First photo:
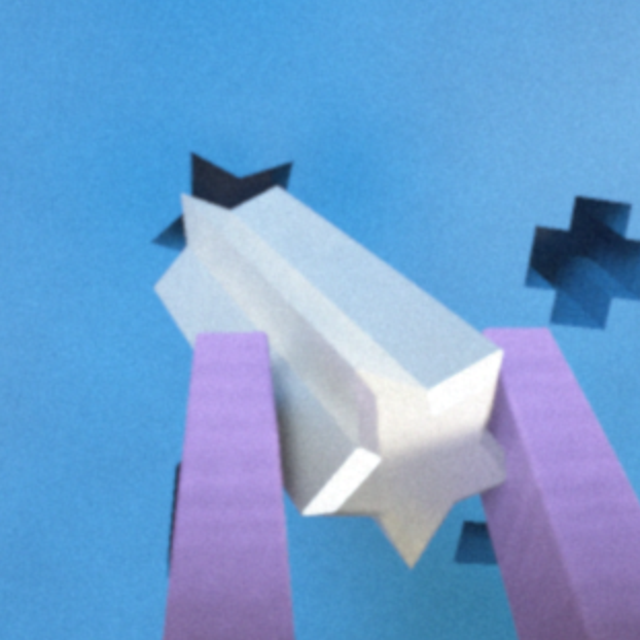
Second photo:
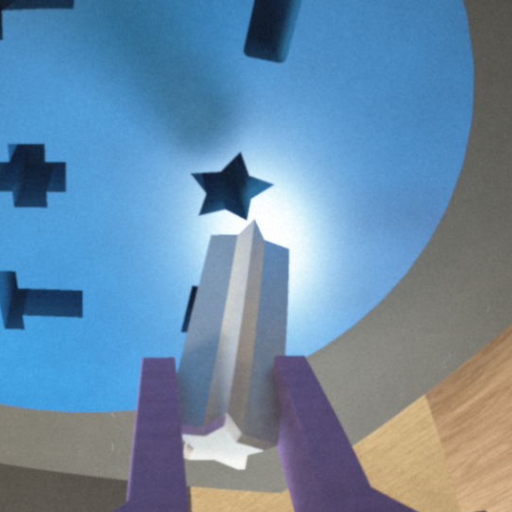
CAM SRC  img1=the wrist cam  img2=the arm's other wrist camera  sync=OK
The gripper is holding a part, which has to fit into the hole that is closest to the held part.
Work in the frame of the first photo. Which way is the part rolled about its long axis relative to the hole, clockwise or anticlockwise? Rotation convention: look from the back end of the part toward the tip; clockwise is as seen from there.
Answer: Anticlockwise
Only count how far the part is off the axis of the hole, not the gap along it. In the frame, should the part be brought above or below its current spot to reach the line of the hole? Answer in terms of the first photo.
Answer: Below
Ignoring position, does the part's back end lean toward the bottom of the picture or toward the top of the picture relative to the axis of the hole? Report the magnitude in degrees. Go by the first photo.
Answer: Down, 1°
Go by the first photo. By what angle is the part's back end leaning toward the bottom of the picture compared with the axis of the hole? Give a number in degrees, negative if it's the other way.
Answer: +1
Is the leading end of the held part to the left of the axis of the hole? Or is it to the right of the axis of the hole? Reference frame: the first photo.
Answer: Left
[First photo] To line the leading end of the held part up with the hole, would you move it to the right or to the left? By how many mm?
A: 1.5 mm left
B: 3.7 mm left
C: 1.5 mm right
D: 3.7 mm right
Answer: C
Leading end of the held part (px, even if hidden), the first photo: [228, 252]
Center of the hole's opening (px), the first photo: [234, 224]
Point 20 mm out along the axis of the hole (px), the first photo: [239, 263]
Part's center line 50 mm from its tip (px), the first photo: [404, 439]
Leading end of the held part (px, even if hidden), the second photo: [249, 248]
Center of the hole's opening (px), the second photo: [230, 190]
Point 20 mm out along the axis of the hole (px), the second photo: [242, 234]
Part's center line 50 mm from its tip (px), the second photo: [221, 427]
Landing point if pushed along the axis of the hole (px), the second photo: [235, 196]
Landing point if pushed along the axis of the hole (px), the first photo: [224, 209]
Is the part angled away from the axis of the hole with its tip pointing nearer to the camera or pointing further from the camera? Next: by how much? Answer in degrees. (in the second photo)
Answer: Further, 6°
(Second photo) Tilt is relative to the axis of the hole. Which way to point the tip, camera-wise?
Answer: Toward the camera.
